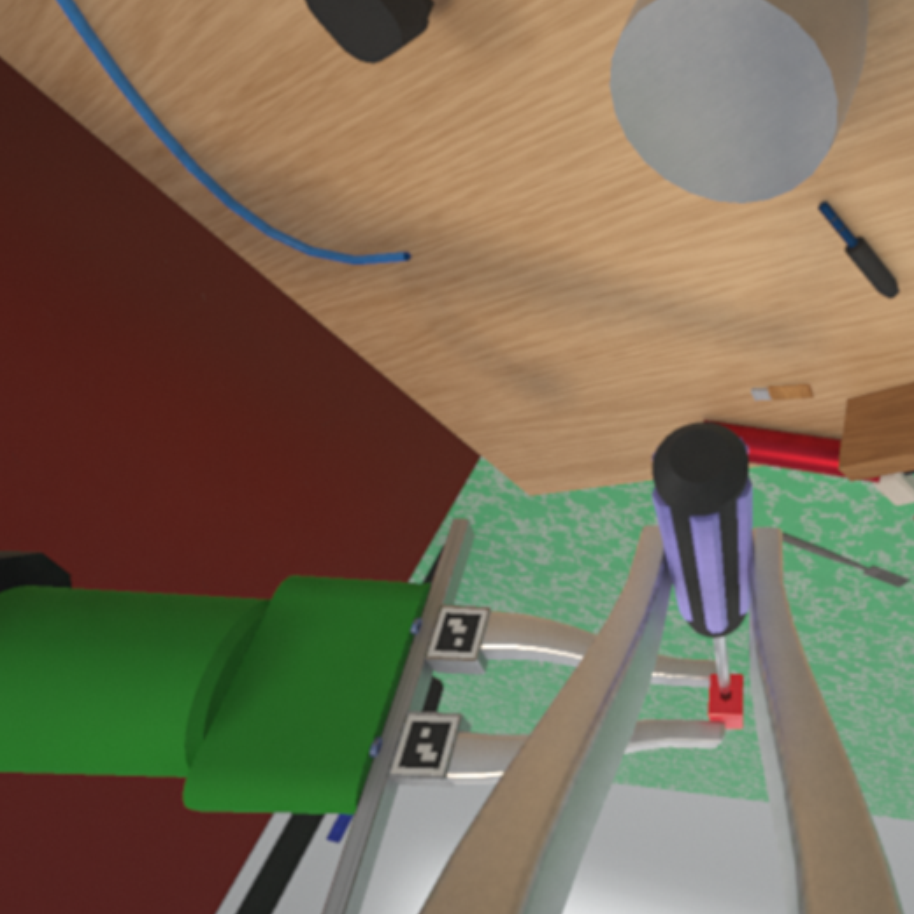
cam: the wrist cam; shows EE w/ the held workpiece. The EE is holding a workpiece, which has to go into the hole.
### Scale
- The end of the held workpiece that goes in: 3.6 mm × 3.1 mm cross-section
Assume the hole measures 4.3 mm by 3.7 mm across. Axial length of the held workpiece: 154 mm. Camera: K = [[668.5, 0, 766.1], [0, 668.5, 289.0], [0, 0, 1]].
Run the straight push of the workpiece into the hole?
Yes. It's lined up and straight, so slide it straight in.
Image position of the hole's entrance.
x=725, y=693
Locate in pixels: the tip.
x=725, y=688
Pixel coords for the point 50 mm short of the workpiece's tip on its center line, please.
x=720, y=645
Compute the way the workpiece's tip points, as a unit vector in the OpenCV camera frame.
[-0.02, 0.67, 0.74]
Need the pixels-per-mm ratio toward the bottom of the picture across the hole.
3.5
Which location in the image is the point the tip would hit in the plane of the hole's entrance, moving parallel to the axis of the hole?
x=725, y=693
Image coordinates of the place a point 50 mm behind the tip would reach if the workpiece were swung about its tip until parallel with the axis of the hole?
x=720, y=645
